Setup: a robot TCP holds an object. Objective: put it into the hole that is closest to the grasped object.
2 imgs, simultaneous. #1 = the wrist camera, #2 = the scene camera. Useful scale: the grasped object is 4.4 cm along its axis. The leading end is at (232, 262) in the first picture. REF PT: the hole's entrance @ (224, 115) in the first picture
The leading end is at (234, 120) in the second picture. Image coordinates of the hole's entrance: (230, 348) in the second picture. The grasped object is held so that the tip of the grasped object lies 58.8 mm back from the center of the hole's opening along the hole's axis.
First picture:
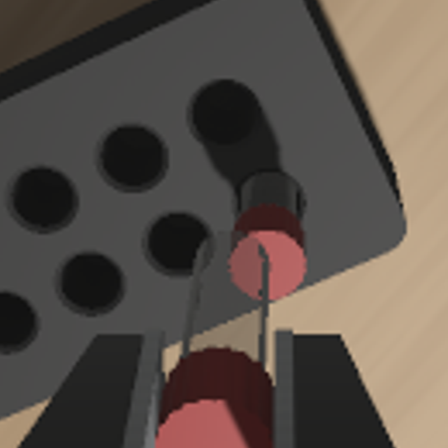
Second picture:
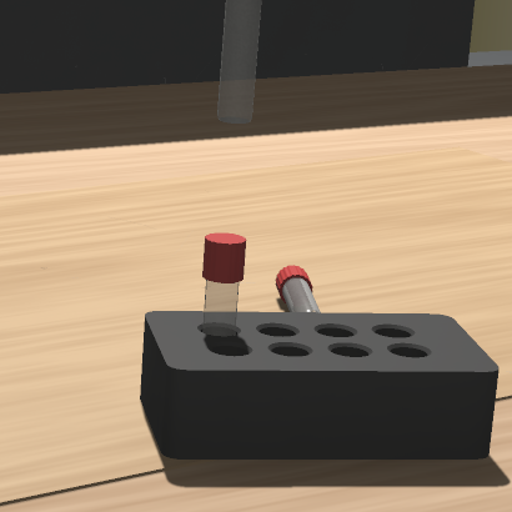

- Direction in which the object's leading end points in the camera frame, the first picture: [0.01, -0.40, 0.92]
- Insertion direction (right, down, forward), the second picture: [-0.06, 0.96, 0.29]
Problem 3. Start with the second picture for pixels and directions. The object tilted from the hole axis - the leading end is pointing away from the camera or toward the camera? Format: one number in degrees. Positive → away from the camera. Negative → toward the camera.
+0.4
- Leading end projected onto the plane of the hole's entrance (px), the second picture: (218, 347)
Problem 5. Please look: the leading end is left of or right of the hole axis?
Left
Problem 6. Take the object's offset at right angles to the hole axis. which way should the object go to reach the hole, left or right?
right
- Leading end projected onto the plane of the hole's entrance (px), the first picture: (243, 112)
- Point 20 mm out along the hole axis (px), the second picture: (235, 273)
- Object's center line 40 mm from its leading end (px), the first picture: (216, 430)
